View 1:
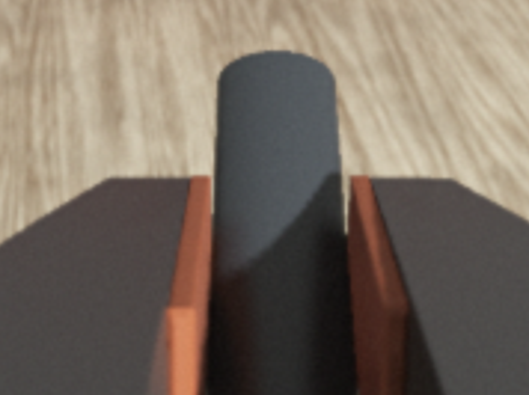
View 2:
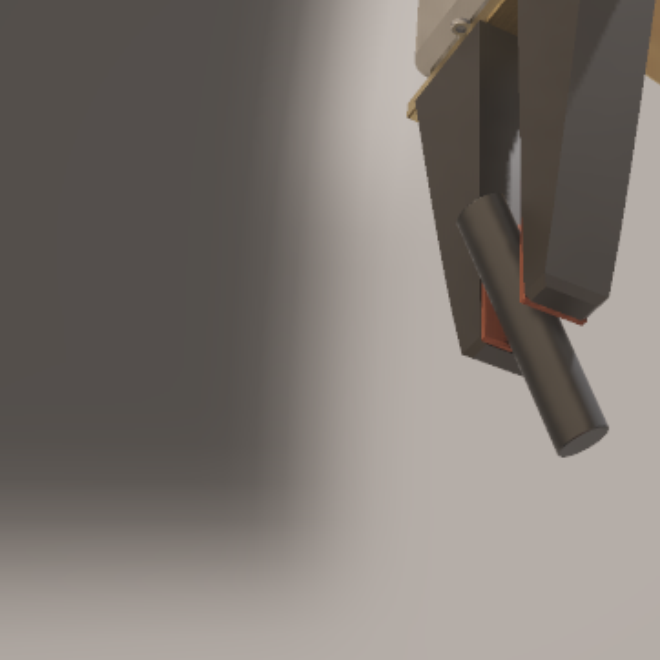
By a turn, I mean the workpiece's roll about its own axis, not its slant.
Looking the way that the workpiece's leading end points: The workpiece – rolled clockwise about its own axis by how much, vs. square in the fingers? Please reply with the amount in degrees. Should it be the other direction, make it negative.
0
